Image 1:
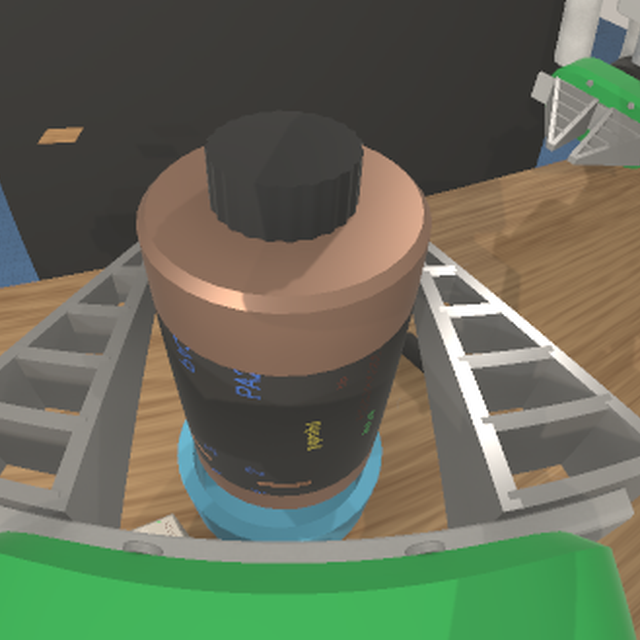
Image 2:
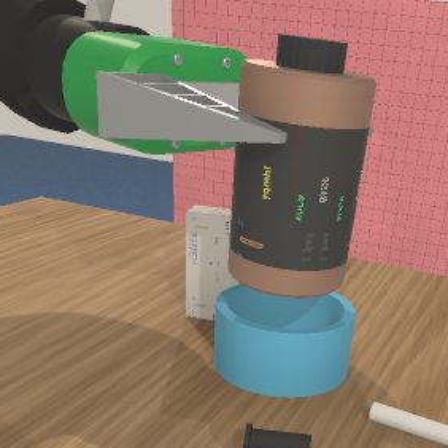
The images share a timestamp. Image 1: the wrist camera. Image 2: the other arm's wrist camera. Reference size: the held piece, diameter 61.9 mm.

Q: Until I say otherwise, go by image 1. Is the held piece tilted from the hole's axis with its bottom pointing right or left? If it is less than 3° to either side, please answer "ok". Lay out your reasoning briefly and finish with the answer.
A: Bottom at (284, 429)
50 mm back along its center line: (284, 342)
If it were straight, that would be at (283, 349)
The difference has a component of 0.9 px right
At about 3.73 px/mm, that's 0.9 / 3.73 = 0.2 mm
Its rear end leans asin(0.2 / 50) = 0° that way
Answer: ok
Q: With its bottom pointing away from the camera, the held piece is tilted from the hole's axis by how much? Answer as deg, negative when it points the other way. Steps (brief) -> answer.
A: If it were straight, the held piece would be seen about 26° from end-on
It's seen about 28° from end-on
Its rear end leans 28 - 26 = 2° away from the camera, so its bottom points towards the camera
Answer: -2
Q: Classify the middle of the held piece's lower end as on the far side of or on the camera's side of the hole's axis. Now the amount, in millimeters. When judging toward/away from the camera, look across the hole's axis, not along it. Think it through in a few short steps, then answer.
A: Image 1: bottom at (284, 429), hole at (279, 447)
Image 2: bottom at (285, 275), hole at (286, 304)
Let g be the gap along the axis, d the offset away from image 1's camera, and s the offset to the right in image 1
s ≈ 1.7 mm
In image 1 it looks 6.2 mm out along the axis: 0.41 g + 0.91 d - 0.01 s = 6.2
In image 2 it looks 15.1 mm out along the axis: 0.93 g - 0.22 d - 0.29 s = 15.1
Solving: g = 16.6 mm, d = -0.7 mm
Answer: Camera's side, 0.7 mm
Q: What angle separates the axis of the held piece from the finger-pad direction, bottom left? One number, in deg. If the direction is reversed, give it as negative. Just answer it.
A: 0
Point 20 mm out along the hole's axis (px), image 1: (278, 424)
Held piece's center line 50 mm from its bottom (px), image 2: (297, 179)
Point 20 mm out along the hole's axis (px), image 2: (289, 269)
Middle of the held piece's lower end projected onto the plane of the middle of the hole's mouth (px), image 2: (283, 305)
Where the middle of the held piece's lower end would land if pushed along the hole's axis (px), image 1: (284, 448)
